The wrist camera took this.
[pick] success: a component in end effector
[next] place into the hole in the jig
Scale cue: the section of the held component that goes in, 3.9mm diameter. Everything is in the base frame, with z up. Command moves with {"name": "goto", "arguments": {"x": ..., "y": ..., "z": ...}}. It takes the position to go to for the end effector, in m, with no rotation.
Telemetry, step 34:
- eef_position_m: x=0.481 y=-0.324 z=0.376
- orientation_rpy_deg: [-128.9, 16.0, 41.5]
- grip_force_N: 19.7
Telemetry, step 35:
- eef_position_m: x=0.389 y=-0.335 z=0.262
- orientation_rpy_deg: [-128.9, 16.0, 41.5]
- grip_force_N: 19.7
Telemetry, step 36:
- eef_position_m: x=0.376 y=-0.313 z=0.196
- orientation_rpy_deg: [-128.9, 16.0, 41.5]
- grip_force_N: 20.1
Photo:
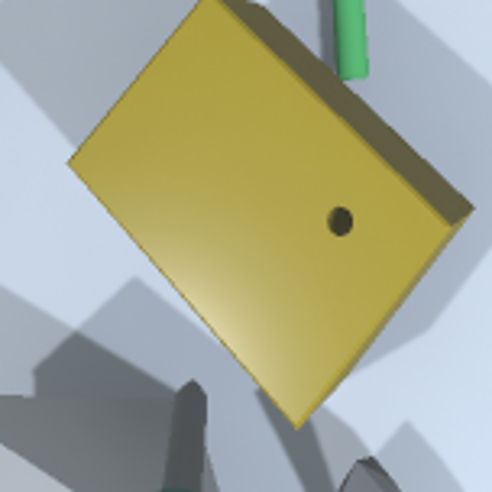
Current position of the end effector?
x=0.376 y=-0.313 z=0.196
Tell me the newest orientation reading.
[-128.9, 16.0, 41.5]
